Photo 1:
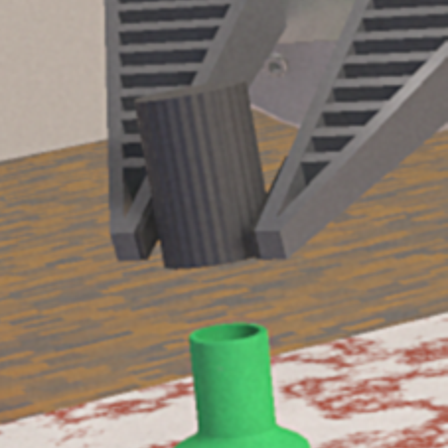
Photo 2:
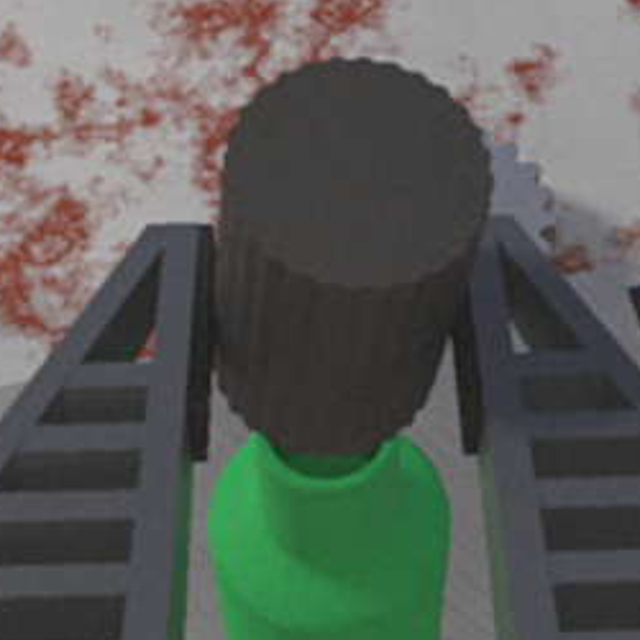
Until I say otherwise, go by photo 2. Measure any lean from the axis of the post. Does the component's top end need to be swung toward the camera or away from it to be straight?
The top end needs to be swung away from the camera.
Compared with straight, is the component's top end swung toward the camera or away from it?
The top end is swung toward the camera.
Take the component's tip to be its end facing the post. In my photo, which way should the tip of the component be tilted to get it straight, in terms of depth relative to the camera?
Toward the camera
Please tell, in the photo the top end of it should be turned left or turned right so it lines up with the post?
left
